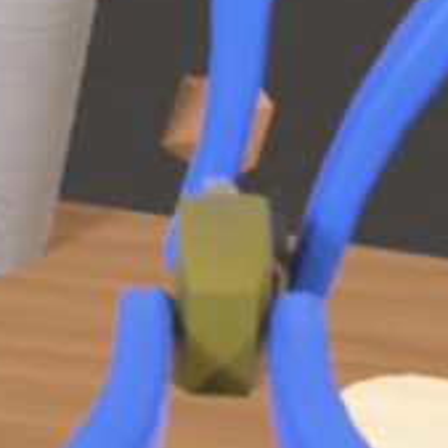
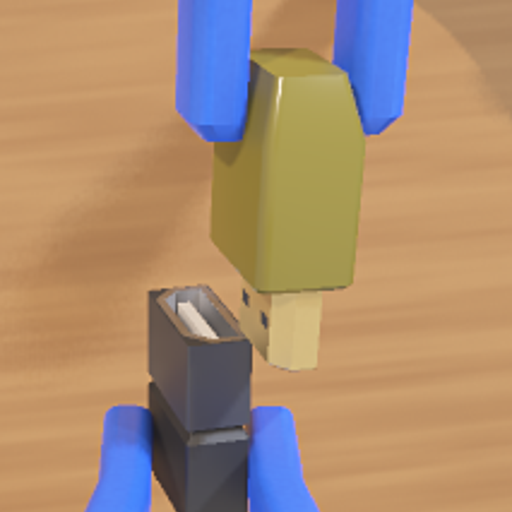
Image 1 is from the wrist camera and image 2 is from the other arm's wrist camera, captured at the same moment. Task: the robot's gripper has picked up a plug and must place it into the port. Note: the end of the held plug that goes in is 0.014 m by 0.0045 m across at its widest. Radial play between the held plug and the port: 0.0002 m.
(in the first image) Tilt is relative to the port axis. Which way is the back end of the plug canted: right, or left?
It's canted left.
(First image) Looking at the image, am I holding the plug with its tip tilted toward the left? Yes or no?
No
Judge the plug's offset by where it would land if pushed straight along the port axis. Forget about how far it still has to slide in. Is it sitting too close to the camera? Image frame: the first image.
Yes
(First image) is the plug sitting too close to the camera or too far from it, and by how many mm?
too close to the camera, 11 mm
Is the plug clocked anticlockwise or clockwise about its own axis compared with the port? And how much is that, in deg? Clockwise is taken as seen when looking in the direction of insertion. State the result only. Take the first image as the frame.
Clockwise, 1 degree
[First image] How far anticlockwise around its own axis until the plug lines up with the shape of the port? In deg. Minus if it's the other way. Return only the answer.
1
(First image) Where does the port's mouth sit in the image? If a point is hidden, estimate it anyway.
x=258, y=312
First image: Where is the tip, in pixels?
x=220, y=231
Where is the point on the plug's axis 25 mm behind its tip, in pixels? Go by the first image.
x=220, y=325
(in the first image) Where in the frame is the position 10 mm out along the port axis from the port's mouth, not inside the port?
x=261, y=350
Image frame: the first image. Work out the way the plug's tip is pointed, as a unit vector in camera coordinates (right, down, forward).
[0.04, -0.44, 0.90]
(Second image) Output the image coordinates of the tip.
x=273, y=345
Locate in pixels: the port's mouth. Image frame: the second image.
x=198, y=314
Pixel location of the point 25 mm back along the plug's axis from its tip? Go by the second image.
x=288, y=108
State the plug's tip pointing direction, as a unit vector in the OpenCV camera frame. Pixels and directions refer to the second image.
[-0.02, 0.90, 0.44]
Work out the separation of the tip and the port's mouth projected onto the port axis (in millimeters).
0 mm
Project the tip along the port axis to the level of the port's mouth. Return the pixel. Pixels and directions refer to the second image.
x=272, y=347
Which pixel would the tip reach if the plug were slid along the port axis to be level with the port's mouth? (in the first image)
x=220, y=230
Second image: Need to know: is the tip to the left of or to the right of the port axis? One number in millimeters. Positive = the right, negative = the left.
8
